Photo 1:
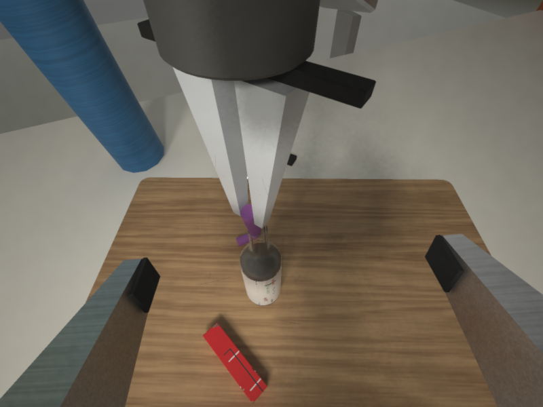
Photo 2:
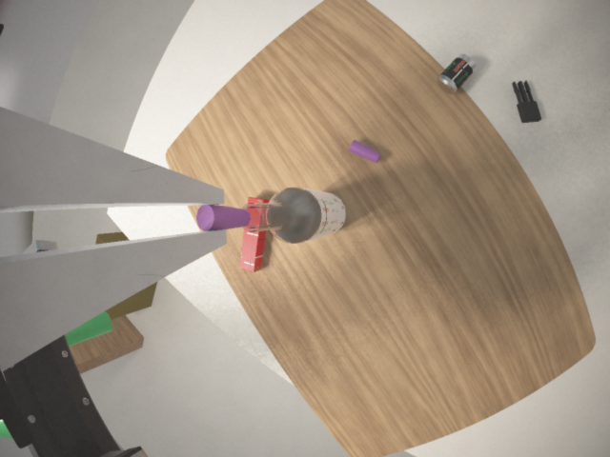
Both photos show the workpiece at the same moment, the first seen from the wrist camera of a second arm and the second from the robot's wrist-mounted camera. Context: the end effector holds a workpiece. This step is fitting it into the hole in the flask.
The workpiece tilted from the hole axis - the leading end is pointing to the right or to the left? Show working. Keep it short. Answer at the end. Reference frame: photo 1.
Leading end at [255, 230]
20 mm back along its center line: [250, 217]
If it were straight, that would be at [253, 215]
The difference has a component of 2.9 px to the left
At about 1.42 px/mm, that's 2.9 / 1.42 = 2.0 mm
Its tail end leans asin(2.0 / 20) = 6° that way, so its leading end points to the right
So: Right
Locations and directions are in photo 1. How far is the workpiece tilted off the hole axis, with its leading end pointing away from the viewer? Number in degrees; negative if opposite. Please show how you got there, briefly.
Leading end at [255, 230]
20 mm back along its center line: [250, 217]
If it were straight, that would be at [253, 215]
The difference has a component of 1.1 px toward the viewer
At about 1.16 px/mm, that's 1.1 / 1.16 = 0.9 mm
Its tail end leans asin(0.9 / 20) = 3° that way, so its leading end points away from the viewer
So: +3
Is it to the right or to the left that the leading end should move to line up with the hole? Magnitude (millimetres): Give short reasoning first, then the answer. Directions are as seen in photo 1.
Leading end at [255, 230], hole at [257, 228]
Gap along the axis ≈ 1.5 mm
Pushed straight in, it lands at [255, 231]
Its miss has a component of 2.6 px to the left
Scale that way ≈ 1.29 px/mm
Offset = 2.6 / 1.29 = 2.0 mm
So: Right, 2.0 mm
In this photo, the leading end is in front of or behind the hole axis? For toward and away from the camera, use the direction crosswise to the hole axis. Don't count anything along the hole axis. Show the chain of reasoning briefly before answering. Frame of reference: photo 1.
Photo 1: leading end at [255, 230], hole at [257, 228]
Photo 2: leading end at [243, 218], hole at [250, 217]
Let g be the gap along the axis, d the offset away from photo 1's camera, and s the offset to the right in photo 1
s ≈ -2.0 mm
In photo 1 it looks -1.3 mm out along the axis: 0.54 g + 0.84 d + 0.01 s = -1.3
In photo 2 it looks 3.5 mm out along the axis: 0.54 g - 0.64 d - 0.55 s = 3.5
Solving: g = 1.5 mm, d = -2.5 mm
So: In front
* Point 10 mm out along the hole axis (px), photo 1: [256, 221]
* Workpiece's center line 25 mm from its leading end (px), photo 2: [208, 217]
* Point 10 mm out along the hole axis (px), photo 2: [239, 218]
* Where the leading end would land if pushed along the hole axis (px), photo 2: [245, 217]
